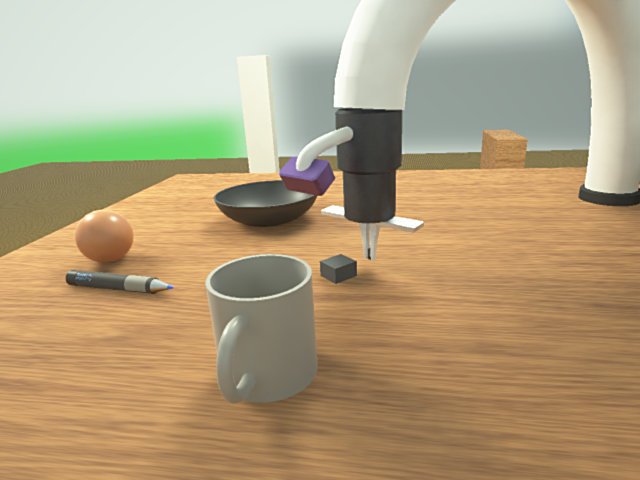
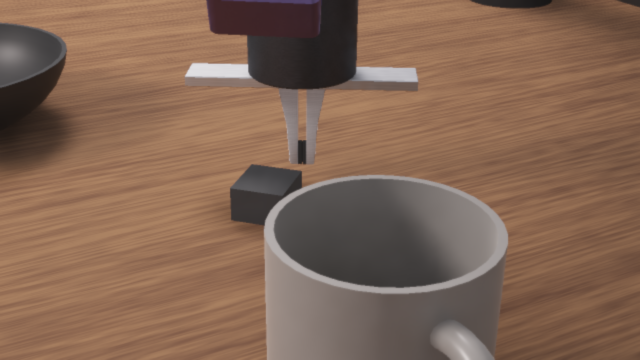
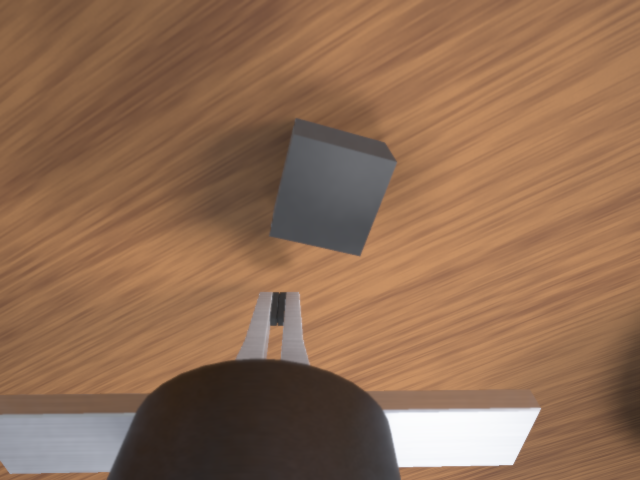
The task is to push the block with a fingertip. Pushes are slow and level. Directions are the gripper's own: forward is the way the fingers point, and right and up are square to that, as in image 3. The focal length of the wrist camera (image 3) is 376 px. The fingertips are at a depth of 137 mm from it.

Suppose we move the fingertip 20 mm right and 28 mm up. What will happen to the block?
It slides, and turns counterclockwise by about 15° (seen from above).

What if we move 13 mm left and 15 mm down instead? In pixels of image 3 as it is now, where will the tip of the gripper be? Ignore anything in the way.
(247, 325)

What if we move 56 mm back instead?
(264, 445)

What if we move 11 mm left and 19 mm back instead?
(241, 333)

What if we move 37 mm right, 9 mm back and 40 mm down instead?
(372, 388)
